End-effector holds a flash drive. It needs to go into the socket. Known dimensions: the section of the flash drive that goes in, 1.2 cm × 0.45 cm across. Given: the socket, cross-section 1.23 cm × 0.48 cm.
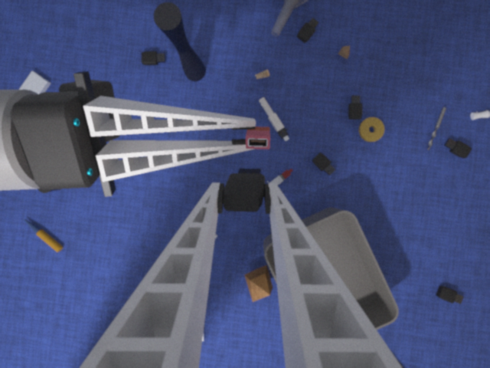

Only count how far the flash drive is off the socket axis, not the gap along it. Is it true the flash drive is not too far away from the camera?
No
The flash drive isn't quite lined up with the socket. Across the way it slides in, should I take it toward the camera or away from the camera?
toward
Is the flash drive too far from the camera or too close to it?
Too far from the camera, by 1.9 mm.
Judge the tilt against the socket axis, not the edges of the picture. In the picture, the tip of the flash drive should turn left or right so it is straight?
left
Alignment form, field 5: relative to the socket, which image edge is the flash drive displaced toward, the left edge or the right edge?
Left edge
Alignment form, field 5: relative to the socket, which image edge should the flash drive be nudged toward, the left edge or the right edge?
Right edge
